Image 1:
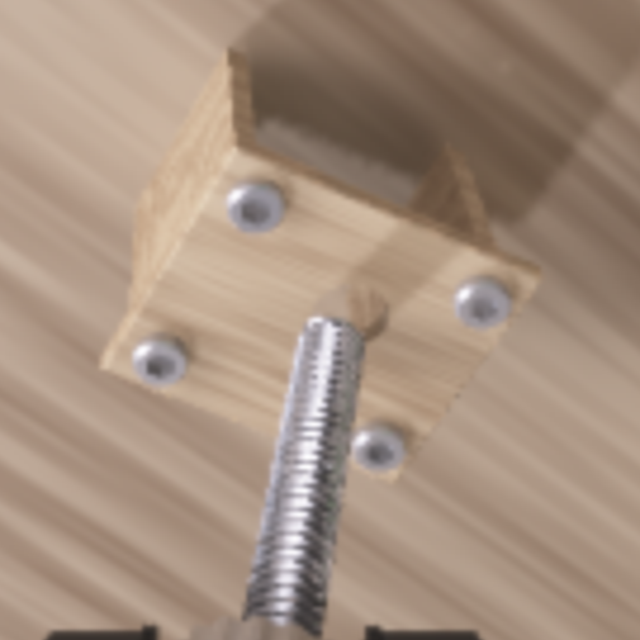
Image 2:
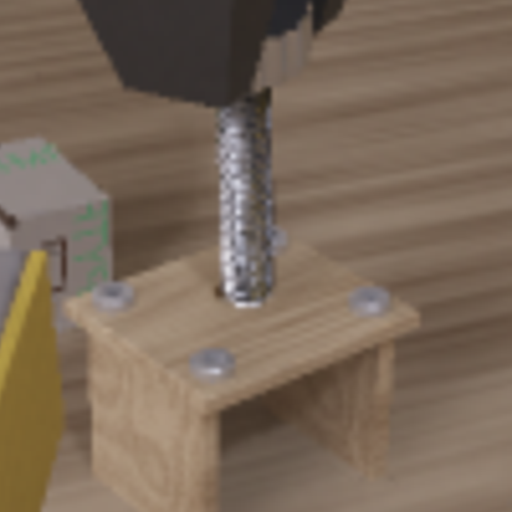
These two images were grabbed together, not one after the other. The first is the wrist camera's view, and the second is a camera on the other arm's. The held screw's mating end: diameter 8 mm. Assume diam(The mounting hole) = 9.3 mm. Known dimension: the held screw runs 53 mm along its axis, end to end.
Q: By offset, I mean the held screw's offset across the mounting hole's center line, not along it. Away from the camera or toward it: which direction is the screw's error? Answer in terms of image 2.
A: Toward the camera.
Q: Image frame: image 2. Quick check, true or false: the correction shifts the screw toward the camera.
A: False
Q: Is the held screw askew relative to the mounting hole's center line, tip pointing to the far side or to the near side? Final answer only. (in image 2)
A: Far side
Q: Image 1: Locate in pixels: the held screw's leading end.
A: (333, 339)
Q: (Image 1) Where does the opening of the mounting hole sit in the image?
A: (350, 315)
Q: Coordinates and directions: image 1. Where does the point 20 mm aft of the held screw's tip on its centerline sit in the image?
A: (309, 471)
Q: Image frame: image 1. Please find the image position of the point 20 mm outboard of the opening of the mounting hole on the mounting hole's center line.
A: (373, 437)
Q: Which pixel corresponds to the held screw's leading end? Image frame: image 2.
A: (249, 290)
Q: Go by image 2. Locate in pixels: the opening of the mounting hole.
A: (243, 292)
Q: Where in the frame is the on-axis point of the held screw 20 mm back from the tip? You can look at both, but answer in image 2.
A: (246, 190)
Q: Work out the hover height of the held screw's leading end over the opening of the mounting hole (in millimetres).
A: 1.9
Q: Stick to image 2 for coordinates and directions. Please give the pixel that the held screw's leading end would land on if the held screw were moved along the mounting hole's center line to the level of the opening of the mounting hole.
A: (249, 301)
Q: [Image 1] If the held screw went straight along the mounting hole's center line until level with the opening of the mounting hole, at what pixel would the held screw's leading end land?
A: (331, 328)
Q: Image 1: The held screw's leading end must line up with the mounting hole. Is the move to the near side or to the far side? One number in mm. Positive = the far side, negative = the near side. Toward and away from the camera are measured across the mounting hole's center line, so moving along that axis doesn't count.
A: -1.5
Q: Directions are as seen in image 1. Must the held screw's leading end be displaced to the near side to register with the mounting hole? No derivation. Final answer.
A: Yes
